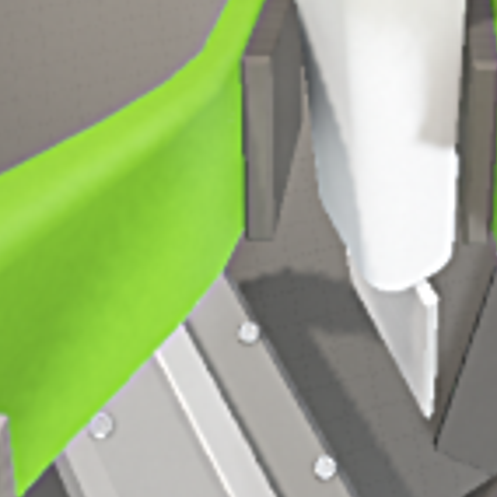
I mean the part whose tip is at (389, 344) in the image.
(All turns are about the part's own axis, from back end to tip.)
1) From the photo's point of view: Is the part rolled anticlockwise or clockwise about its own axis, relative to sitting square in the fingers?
Anticlockwise

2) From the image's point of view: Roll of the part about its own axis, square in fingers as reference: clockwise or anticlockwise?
Anticlockwise

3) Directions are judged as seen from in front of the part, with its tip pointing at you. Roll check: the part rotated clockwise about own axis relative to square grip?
Yes
